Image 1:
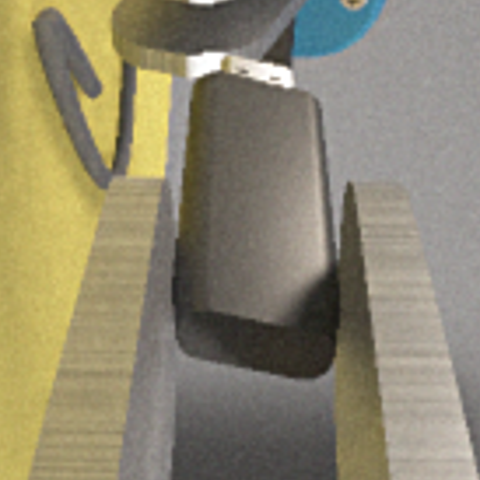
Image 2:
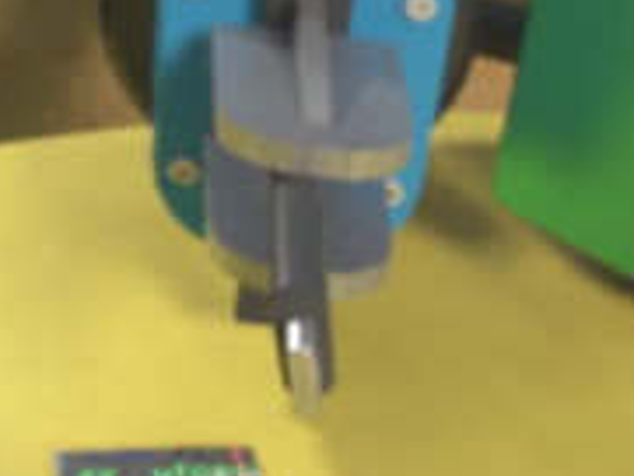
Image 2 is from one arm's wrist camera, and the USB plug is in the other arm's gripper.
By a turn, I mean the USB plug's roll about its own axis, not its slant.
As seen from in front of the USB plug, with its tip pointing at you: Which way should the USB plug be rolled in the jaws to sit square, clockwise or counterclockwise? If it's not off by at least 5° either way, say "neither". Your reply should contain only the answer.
clockwise
